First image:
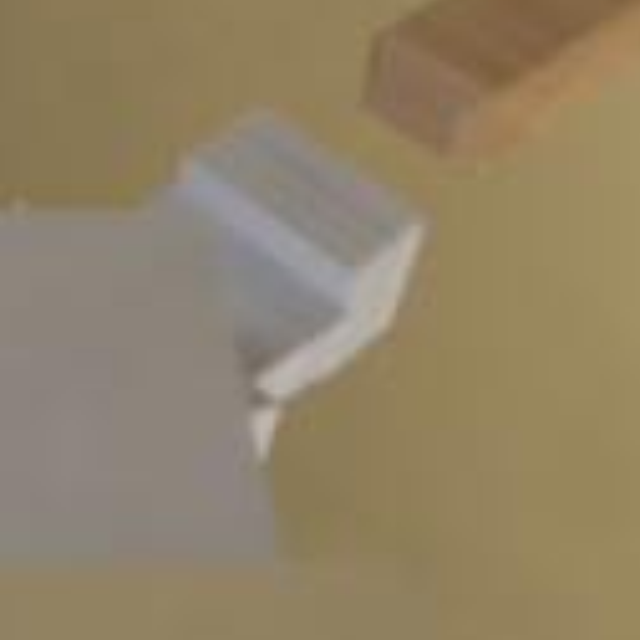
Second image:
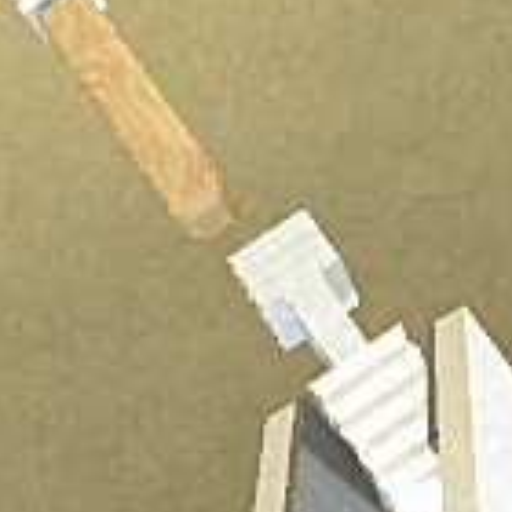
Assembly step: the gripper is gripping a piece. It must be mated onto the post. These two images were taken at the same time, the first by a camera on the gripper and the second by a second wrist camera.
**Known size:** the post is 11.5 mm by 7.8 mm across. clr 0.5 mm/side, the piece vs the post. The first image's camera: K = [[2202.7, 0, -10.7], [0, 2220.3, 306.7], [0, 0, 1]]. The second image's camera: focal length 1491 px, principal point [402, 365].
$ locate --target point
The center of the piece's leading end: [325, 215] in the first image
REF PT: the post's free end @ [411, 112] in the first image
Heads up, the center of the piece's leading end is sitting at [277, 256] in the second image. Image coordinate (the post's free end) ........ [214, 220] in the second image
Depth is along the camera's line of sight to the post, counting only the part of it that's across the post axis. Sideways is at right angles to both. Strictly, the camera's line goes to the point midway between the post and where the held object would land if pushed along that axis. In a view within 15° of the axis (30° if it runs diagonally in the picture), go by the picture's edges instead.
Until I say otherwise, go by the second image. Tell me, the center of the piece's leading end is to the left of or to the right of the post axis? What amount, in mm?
right, 4.0 mm
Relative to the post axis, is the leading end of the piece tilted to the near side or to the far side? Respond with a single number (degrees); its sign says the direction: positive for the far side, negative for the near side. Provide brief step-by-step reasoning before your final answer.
Leading end at [277, 256]
30 mm back along its center line: [402, 433]
If it were straight, that would be at [405, 435]
The difference has a component of 3.1 px to the near side
At about 2.0 px/mm, that's 3.1 / 2.0 = 1.6 mm
Its tail end leans asin(1.6 / 30) = 3° that way, so its leading end points to the far side
Answer: 3
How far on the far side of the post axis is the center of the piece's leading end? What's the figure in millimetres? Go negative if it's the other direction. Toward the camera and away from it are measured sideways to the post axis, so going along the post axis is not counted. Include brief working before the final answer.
The second image: leading end at [277, 256], post at [214, 220]
The first image: leading end at [325, 215], post at [411, 112]
Let g be the gap along the axis, d the offset away from the second image's camera, and s the offset to the right in the second image
s ≈ 4.0 mm
In the second image it looks 8.5 mm out along the axis: 0.9 g + 0.43 d = 8.5
In the first image it looks 2.9 mm across the axis (down is positive): -0.85 d + 0.53 s = 2.9
Solving: g = 9.9 mm, d = -0.9 mm
Answer: -0.9
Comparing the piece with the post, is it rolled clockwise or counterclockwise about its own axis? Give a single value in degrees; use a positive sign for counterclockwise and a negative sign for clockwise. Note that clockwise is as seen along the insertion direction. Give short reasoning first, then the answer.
Across its leading end, its midline runs from [239, 281] to [314, 231]
Matched to the post, that would run from [240, 283] to [313, 229]
So it's rolled about 6° clockwise
Answer: -6
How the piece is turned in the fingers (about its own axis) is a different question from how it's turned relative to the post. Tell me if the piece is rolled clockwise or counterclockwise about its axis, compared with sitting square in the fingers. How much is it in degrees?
clockwise, 20°
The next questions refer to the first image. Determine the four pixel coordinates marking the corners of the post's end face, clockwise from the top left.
[372, 59], [462, 113], [450, 164], [362, 111]
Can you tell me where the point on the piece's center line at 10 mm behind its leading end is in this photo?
[240, 280]
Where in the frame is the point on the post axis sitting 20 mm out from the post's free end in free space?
[232, 229]
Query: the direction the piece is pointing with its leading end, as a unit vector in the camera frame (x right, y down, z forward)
[0.69, -0.48, 0.54]
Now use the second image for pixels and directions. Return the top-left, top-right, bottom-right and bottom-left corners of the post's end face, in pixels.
[189, 221], [219, 199], [238, 219], [209, 240]
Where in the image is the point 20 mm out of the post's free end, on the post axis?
[295, 334]
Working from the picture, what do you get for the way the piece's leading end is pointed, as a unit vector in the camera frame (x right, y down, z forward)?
[-0.55, -0.76, 0.34]
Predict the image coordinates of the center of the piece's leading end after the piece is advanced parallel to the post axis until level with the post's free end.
[237, 200]
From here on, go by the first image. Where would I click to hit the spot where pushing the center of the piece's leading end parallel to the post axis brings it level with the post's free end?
[410, 158]
